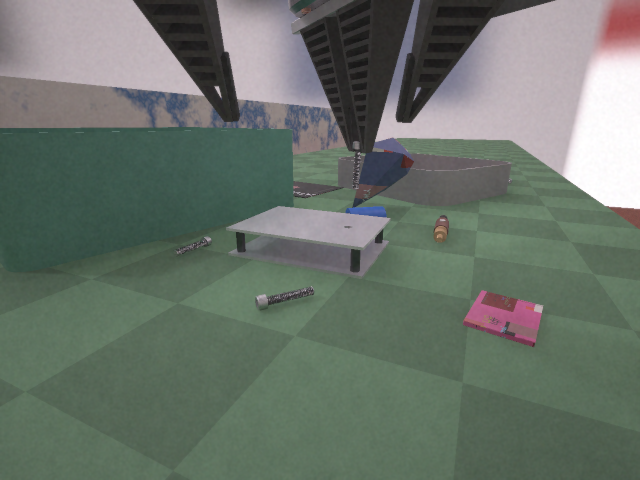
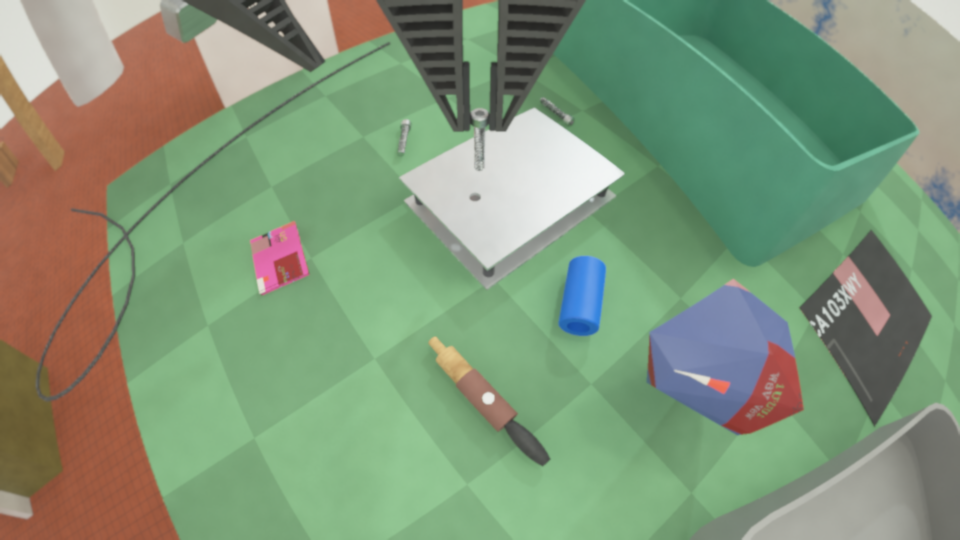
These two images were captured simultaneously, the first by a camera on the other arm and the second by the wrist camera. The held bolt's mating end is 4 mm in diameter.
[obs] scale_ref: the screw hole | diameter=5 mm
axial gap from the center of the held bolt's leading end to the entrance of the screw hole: 21.9 mm
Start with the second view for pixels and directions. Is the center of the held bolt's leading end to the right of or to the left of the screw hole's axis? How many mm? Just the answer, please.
right, 1.7 mm
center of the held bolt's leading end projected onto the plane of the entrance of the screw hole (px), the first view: (354, 225)
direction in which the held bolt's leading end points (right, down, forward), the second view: [-0.01, 0.50, 0.87]
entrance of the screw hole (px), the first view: (348, 227)
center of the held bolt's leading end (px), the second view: (479, 167)
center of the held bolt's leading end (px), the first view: (355, 188)
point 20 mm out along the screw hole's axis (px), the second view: (474, 162)
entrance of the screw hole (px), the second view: (475, 197)
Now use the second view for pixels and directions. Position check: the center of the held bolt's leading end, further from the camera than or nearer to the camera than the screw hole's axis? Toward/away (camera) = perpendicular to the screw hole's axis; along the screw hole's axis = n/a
nearer
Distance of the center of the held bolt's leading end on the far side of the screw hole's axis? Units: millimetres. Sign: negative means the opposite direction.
-5.1
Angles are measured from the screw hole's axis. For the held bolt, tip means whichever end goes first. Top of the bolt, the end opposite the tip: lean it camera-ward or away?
Away
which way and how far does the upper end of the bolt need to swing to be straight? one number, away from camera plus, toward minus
+2°
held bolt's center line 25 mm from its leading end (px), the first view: (358, 142)
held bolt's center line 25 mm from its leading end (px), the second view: (479, 114)
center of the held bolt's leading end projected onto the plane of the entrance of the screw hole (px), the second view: (479, 206)
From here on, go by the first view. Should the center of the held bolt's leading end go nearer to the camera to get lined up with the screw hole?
yes
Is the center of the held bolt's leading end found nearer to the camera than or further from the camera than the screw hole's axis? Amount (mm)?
further, 4.2 mm
